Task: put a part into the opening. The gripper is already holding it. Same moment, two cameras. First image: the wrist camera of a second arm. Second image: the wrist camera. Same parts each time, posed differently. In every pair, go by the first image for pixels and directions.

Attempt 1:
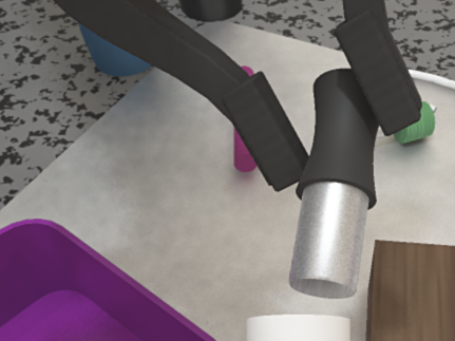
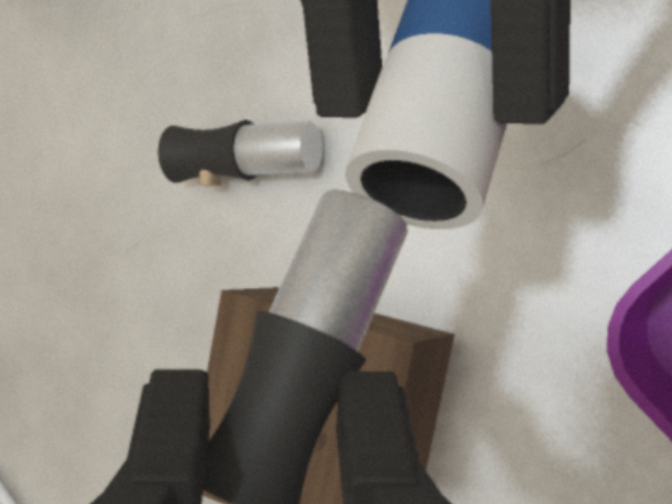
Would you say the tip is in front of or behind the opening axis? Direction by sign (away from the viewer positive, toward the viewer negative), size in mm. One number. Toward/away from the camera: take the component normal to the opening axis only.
-3.2

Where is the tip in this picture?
[322, 289]

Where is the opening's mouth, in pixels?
[298, 320]

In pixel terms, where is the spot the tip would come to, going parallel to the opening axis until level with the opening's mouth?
[322, 318]

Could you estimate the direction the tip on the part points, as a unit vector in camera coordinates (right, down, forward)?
[-0.15, 0.96, -0.25]

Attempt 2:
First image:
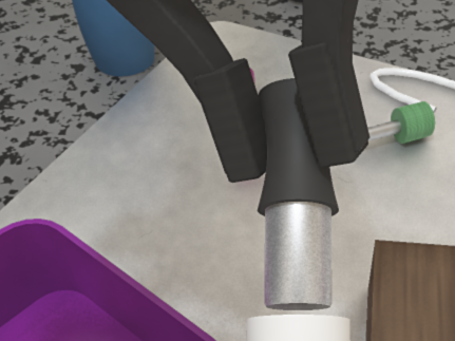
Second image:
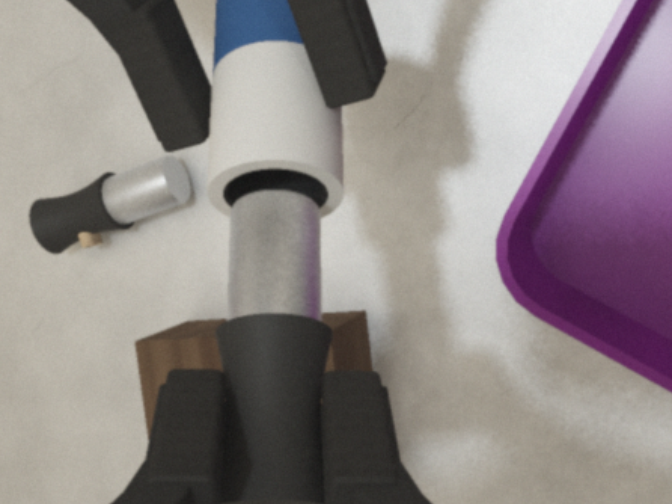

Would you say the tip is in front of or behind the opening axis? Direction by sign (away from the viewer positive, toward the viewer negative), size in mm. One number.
0.0

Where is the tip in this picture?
[298, 307]

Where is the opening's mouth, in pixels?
[298, 320]

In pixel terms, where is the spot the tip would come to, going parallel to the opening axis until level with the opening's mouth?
[298, 320]

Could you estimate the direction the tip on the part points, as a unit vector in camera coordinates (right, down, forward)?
[0.00, 0.99, -0.13]

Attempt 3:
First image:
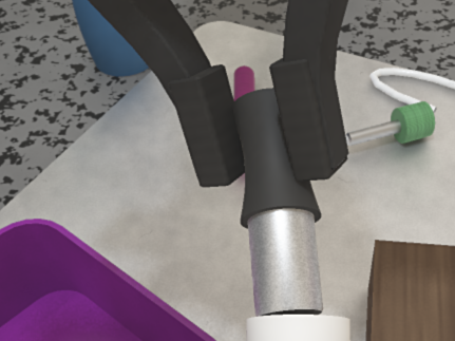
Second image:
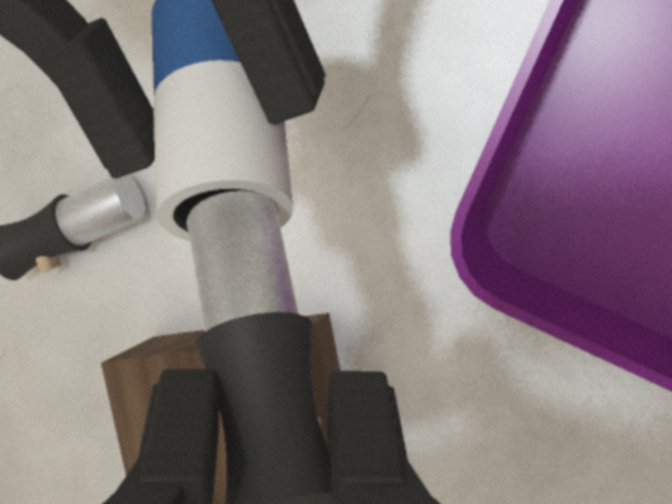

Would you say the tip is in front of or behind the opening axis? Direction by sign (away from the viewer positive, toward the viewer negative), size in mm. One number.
-1.4

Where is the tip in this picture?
[289, 315]

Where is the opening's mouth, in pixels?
[298, 320]

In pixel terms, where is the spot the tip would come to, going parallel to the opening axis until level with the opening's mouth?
[289, 319]

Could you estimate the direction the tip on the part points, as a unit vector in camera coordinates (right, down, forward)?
[0.09, 0.98, -0.18]

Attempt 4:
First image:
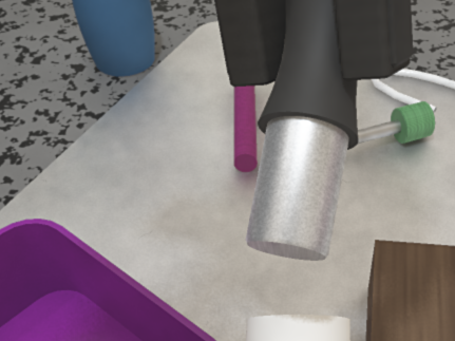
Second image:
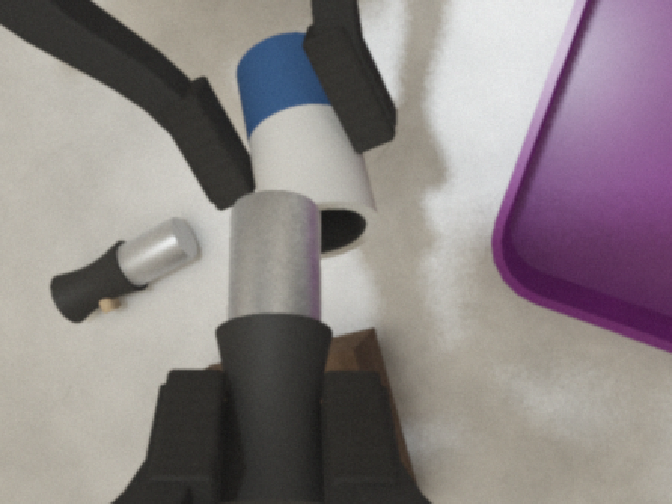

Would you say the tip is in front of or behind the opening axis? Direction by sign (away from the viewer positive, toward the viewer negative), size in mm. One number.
-28.4

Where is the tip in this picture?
[286, 251]

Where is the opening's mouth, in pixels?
[298, 320]

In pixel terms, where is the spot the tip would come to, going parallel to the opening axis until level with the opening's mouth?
[286, 304]

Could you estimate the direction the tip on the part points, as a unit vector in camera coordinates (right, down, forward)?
[-0.18, 0.98, -0.09]

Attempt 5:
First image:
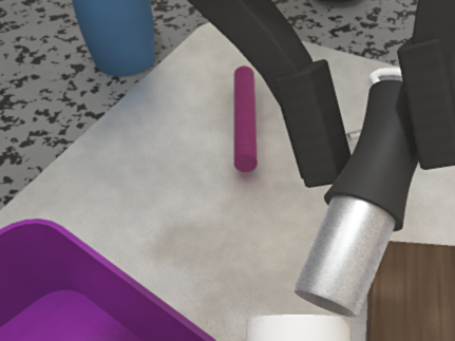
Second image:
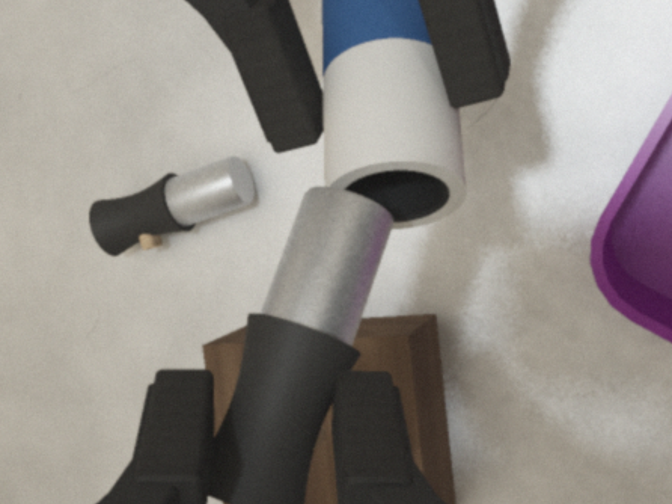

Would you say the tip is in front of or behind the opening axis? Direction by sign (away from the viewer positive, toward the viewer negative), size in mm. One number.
-5.3

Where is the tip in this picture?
[325, 304]

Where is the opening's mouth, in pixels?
[298, 320]

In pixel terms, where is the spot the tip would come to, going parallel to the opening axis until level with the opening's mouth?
[325, 317]

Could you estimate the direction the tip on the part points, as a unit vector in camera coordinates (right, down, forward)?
[-0.38, 0.91, -0.15]

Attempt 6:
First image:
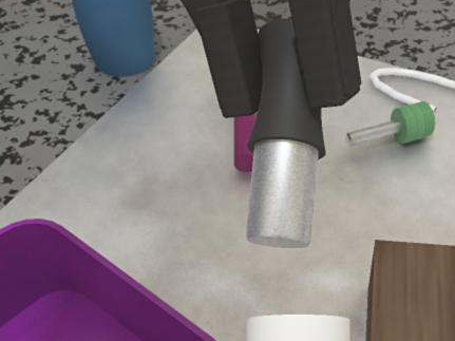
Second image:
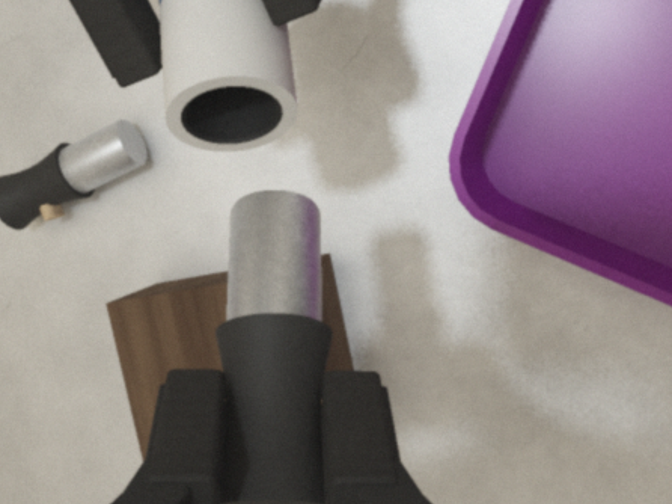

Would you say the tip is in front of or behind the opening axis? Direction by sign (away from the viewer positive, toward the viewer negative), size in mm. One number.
3.8

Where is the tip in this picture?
[277, 242]

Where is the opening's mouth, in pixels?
[298, 320]

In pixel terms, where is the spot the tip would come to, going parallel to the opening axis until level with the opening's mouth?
[277, 321]

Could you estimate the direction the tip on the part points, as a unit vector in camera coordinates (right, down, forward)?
[-0.09, 0.99, -0.08]
